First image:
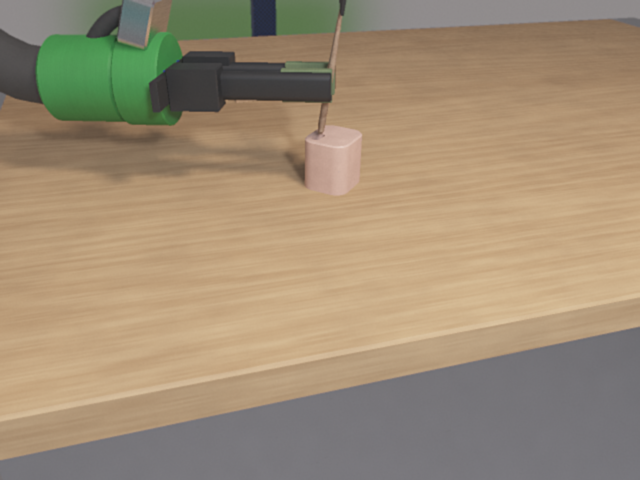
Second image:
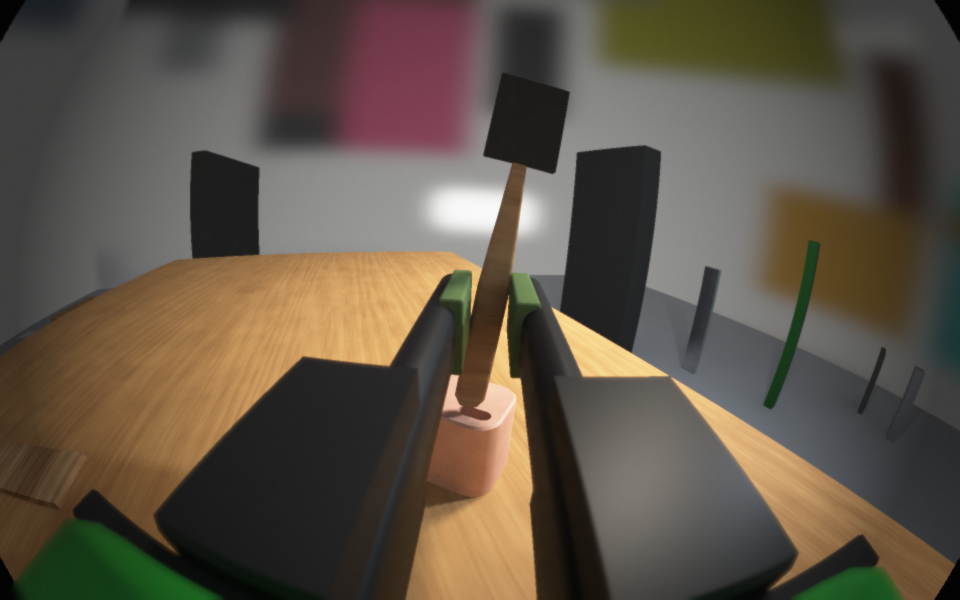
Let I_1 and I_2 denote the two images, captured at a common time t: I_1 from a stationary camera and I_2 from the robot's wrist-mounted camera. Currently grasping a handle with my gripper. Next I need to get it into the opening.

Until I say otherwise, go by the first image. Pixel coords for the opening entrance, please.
(318, 136)

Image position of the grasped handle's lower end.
(320, 132)

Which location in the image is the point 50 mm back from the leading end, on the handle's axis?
(329, 76)

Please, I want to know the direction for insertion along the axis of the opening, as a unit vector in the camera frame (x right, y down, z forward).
[-0.02, 0.86, 0.51]

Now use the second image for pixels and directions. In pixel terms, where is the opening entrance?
(474, 413)

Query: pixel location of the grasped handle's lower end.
(468, 405)

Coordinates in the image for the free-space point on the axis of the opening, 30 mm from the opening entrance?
(479, 350)

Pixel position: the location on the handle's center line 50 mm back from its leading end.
(492, 292)

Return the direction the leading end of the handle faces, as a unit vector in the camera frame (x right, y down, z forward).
[-0.20, 0.97, 0.13]

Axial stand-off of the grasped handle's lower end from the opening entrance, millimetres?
3 mm

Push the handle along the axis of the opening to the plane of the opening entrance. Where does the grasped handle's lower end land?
(467, 410)

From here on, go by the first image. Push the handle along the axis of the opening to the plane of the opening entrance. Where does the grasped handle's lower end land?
(320, 135)

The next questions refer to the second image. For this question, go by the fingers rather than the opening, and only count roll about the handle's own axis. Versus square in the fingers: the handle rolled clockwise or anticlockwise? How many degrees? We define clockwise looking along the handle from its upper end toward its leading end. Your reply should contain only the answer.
anticlockwise, 8°

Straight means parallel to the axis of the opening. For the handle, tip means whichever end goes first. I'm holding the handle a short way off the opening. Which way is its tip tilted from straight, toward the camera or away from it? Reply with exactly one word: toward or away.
toward

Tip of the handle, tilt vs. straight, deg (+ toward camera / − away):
8°

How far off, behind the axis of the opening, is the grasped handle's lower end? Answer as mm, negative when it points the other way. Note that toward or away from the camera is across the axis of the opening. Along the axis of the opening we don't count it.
1

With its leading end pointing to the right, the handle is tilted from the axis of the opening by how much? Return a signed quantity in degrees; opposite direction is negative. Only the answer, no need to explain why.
-8

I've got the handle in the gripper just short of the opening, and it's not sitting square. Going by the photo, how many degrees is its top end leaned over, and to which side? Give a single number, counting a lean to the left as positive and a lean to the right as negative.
-8°

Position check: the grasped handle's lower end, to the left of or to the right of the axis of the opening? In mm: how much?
left, 3 mm

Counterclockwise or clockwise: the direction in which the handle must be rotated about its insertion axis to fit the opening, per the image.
clockwise

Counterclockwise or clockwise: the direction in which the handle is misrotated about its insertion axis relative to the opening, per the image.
counterclockwise
